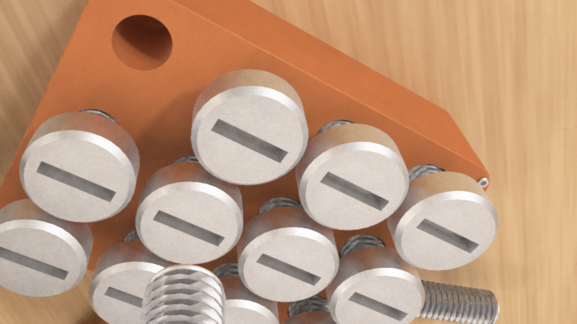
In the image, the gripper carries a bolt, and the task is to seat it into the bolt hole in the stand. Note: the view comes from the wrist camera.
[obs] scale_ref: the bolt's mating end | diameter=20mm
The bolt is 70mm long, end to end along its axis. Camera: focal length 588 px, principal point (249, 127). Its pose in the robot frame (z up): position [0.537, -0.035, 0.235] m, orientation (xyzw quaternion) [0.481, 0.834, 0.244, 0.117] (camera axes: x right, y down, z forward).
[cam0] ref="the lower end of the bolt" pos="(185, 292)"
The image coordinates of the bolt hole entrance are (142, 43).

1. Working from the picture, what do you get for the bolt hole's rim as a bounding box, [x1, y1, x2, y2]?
[111, 14, 172, 70]
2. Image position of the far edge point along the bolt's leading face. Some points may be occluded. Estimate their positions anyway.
(179, 319)
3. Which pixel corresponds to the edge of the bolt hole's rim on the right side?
(172, 48)
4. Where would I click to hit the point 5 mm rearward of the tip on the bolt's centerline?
(183, 307)
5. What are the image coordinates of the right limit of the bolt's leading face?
(221, 297)
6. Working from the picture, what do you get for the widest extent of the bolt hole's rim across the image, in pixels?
62 px
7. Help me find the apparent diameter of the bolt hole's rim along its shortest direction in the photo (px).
55 px
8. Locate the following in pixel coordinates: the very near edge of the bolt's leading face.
(191, 264)
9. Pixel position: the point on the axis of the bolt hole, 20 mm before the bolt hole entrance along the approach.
(134, 68)
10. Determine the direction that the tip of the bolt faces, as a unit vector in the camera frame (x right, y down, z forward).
[-0.04, -0.47, 0.88]
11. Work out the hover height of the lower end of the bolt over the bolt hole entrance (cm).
8.66 cm
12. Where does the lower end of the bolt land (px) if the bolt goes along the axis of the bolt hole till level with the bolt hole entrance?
(197, 115)
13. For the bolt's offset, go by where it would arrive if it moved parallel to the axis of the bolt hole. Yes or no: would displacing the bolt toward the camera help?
Yes
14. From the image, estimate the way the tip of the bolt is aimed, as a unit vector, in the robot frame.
[0.05, 0.03, -1.00]
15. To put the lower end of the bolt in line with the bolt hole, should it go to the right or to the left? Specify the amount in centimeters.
Left, 2.35 cm
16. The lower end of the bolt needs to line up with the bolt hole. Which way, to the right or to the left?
Left
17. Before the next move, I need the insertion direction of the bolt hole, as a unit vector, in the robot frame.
[0.00, 0.00, -1.00]
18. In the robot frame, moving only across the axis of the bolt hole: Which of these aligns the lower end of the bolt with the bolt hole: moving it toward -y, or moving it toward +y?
-y
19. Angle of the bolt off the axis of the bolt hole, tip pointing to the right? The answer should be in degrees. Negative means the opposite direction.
1
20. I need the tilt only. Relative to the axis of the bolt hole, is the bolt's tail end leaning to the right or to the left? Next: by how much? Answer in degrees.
Left, 1 degree
